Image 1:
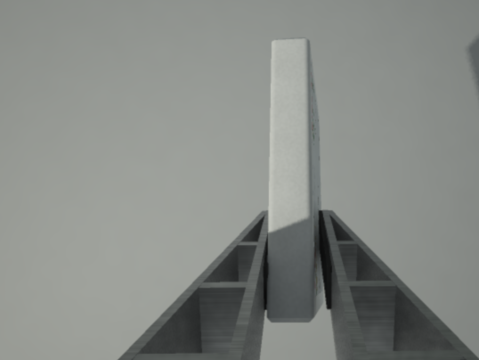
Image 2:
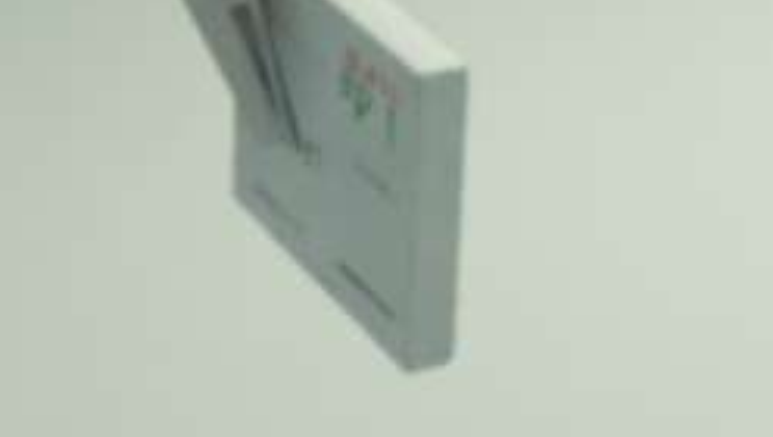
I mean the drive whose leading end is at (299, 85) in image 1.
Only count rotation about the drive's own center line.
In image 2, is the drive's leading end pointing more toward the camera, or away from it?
toward
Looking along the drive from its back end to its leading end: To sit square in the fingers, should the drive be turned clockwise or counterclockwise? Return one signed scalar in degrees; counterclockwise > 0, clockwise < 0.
-6
